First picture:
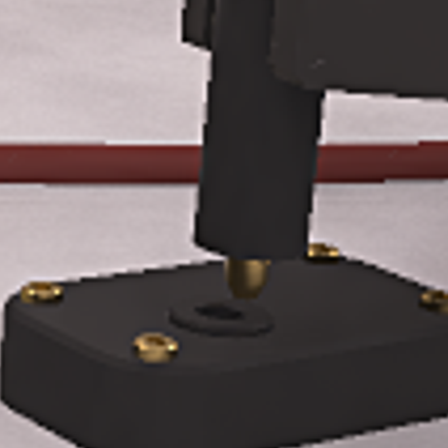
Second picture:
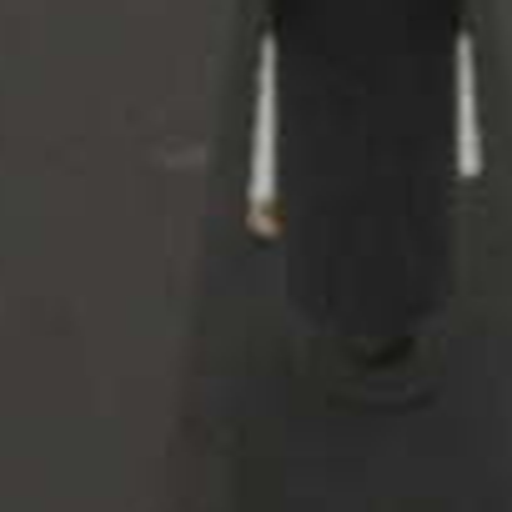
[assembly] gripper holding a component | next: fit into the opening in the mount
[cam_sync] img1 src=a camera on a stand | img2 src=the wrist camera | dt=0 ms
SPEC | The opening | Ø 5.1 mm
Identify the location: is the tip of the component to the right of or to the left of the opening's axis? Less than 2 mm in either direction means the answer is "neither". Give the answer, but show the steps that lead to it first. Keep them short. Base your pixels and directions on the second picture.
Tip at [366, 340], opening at [378, 337]
Gap along the axis ≈ 1.8 mm
Pushed straight in, it lands at [366, 362]
Its miss has a component of 12.2 px to the left
Scale that way ≈ 14.78 px/mm
Offset = 12.2 / 14.78 = 0.8 mm
=> neither

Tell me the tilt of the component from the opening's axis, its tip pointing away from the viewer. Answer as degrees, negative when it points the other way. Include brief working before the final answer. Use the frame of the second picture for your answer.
Tip at [366, 340]
20 mm back along its center line: [366, 77]
If it were straight, that would be at [366, 77]
The difference has a component of 0.0 px away from the viewer
At about 9.12 px/mm, that's 0.0 / 9.12 = 0.0 mm
Its top leans asin(0.0 / 20) = 0° that way
=> 0

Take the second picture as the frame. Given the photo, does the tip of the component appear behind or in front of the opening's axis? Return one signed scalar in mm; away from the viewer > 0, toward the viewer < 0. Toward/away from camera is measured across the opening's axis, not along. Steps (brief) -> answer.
The second picture: tip at [366, 340], opening at [378, 337]
The first picture: tip at [244, 296], opening at [220, 311]
Let g be the gap along the axis, d the offset away from the second picture's camera, and s the offset to the right in the second picture
s ≈ -0.8 mm
In the second picture it looks -0.2 mm out along the axis: 0.76 g + 0.65 d = -0.2
In the first picture it looks 1.9 mm out along the axis: 0.96 g - 0.17 d + 0.24 s = 1.9
Solving: g = 1.8 mm, d = -2.4 mm
=> -2.4

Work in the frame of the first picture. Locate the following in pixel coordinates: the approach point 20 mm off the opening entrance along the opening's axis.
[239, 127]

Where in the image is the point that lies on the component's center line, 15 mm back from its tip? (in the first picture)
[259, 158]

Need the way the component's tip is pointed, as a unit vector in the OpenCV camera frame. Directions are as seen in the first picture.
[-0.07, 0.95, 0.31]

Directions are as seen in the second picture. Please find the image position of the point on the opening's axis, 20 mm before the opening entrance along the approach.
[379, 80]

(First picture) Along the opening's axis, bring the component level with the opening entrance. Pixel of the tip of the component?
[243, 311]

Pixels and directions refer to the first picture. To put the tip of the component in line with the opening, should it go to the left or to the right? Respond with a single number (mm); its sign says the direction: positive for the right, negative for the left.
-2.4

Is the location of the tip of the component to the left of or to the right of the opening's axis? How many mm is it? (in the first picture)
2.4 mm right

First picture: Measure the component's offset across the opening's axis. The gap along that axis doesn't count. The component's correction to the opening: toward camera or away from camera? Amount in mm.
Toward camera, 0.7 mm.

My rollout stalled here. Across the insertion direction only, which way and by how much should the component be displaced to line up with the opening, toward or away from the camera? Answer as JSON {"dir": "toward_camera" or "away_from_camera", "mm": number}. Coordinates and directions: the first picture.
{"dir": "toward_camera", "mm": 0.7}
